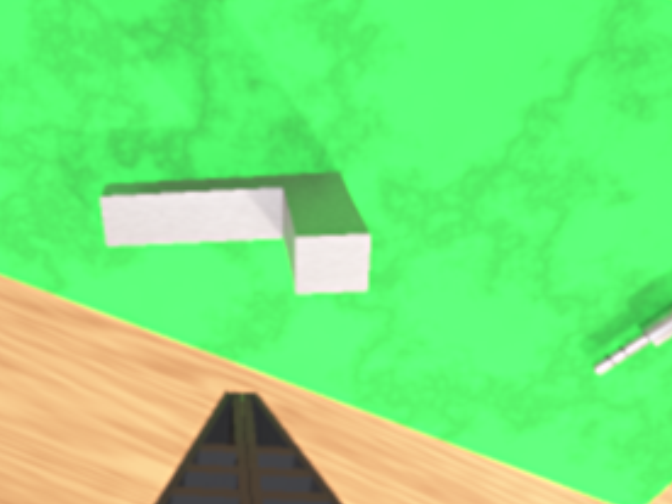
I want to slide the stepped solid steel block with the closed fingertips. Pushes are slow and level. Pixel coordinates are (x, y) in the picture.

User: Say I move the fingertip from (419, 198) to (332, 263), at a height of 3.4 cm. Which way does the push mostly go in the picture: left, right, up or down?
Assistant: left

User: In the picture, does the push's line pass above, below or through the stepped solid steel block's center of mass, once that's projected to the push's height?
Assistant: Below it

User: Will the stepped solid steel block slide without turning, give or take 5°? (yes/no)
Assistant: no
